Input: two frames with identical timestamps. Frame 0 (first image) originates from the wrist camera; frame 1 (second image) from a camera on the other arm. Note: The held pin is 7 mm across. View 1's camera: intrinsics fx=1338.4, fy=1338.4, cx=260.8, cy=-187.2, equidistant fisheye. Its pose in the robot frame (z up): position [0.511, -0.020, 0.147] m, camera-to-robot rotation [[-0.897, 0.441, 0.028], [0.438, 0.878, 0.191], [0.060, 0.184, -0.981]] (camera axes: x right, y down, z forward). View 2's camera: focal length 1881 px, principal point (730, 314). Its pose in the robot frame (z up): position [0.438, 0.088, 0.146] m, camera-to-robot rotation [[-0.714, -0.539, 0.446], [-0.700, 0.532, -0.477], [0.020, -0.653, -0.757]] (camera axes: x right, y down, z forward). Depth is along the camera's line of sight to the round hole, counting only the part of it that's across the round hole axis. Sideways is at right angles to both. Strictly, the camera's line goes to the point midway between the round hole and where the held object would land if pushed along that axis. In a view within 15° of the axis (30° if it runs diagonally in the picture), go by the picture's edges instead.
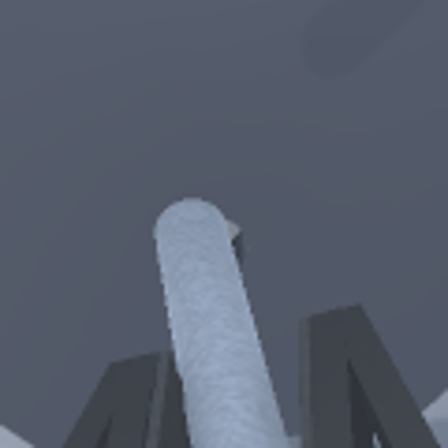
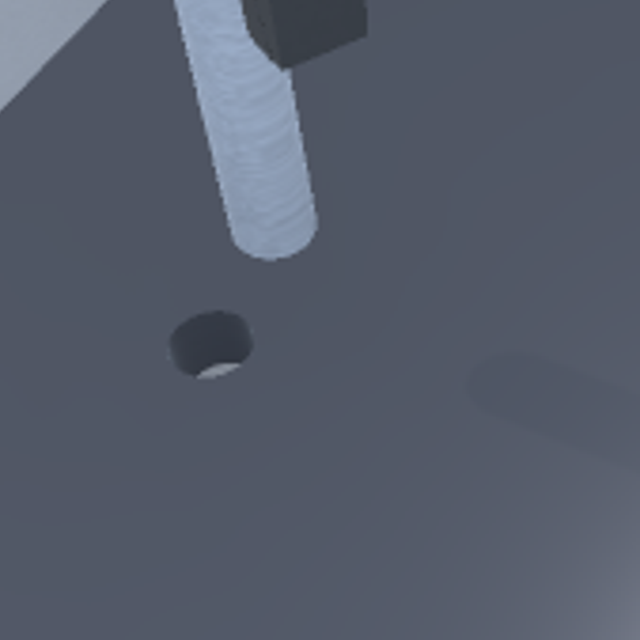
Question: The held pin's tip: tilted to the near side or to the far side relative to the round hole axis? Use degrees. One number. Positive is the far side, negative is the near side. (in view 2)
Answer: 5

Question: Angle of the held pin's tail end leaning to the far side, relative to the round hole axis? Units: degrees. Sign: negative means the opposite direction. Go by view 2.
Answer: -5

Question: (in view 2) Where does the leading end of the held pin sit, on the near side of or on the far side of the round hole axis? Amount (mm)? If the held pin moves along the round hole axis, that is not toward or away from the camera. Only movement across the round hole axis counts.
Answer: far side, 2 mm

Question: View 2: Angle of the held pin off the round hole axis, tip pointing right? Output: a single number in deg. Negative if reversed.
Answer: -1

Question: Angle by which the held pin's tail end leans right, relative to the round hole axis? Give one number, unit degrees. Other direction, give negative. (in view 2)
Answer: 1
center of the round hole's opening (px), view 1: (212, 247)
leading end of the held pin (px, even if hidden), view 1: (190, 228)
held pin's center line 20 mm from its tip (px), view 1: (214, 336)
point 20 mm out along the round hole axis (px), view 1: (218, 350)
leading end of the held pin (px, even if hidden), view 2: (274, 229)
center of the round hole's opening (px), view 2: (211, 343)
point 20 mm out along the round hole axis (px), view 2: (162, 177)
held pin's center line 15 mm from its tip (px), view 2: (248, 107)
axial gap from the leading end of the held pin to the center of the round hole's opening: 9 mm
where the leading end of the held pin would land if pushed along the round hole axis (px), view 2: (292, 303)
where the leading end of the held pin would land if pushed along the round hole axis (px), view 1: (189, 186)

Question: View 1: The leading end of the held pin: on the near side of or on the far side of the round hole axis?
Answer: near side

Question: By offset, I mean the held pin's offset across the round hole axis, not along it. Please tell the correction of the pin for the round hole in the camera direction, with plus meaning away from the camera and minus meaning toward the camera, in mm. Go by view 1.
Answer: +7 mm
